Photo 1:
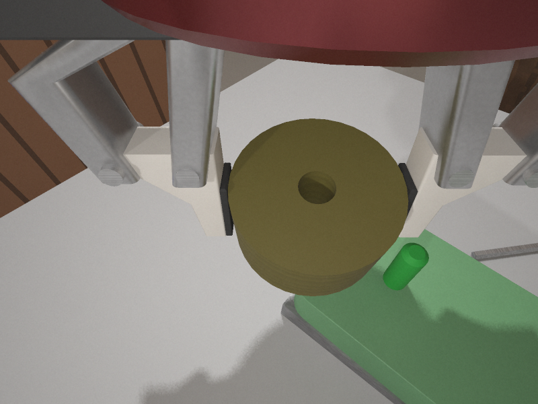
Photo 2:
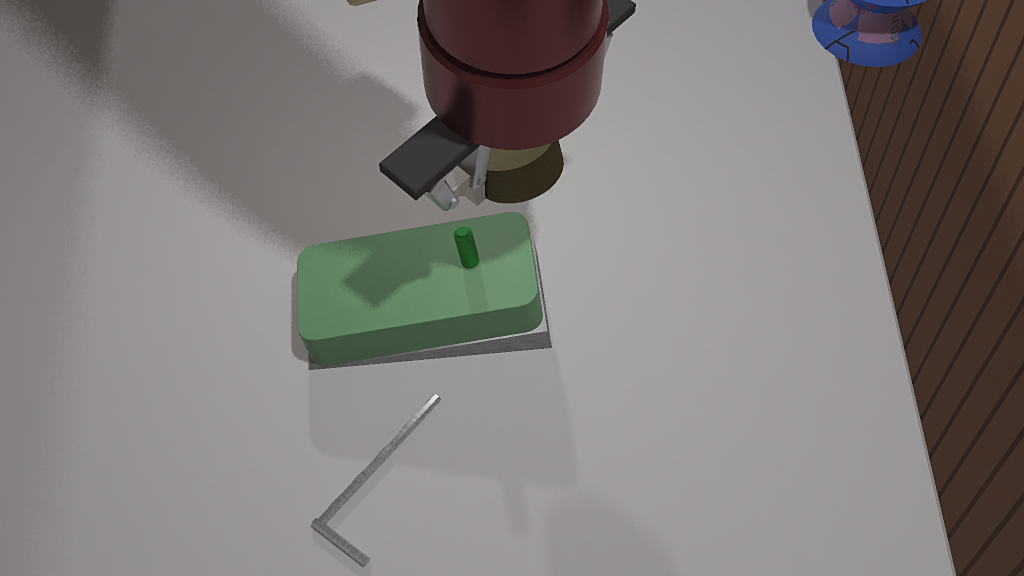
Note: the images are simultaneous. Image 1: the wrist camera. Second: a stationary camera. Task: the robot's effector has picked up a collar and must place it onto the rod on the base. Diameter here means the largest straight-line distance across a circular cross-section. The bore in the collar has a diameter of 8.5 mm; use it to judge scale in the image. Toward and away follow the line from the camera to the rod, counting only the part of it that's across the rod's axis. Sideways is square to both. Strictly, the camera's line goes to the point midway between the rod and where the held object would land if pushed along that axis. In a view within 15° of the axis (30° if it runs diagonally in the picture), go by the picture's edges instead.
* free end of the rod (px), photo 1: (416, 252)
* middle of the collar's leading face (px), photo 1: (308, 222)
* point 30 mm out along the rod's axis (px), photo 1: (466, 192)
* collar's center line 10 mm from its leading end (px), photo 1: (312, 206)
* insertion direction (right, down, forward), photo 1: [0.01, 0.57, 0.82]
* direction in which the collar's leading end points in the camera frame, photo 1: [0.01, 0.46, 0.89]
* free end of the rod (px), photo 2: (462, 231)
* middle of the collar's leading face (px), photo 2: (517, 169)
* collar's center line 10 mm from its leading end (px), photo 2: (512, 152)
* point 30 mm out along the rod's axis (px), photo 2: (450, 185)
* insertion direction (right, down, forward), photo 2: [0.13, 0.58, 0.81]
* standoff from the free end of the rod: 11 mm
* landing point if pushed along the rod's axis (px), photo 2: (521, 187)
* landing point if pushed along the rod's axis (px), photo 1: (305, 242)
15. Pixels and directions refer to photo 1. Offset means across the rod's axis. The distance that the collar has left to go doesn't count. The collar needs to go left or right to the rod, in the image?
Right
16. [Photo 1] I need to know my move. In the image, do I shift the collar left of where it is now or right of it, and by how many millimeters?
Right of it, 30 mm
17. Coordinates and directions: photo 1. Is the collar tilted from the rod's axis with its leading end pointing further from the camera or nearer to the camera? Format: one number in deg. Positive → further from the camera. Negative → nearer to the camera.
5.9
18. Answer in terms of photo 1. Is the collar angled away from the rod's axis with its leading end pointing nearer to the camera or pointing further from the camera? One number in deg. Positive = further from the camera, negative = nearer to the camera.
5.9
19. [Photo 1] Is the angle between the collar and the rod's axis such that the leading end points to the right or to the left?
left
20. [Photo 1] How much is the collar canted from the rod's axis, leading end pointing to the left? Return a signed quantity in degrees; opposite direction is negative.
3.4
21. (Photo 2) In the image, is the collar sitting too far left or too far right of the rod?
Right
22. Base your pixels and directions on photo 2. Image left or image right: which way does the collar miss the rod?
Image right
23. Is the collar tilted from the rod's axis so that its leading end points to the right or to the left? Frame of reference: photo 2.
right
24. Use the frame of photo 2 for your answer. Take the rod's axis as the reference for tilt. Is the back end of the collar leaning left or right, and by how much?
Left, 3.9°
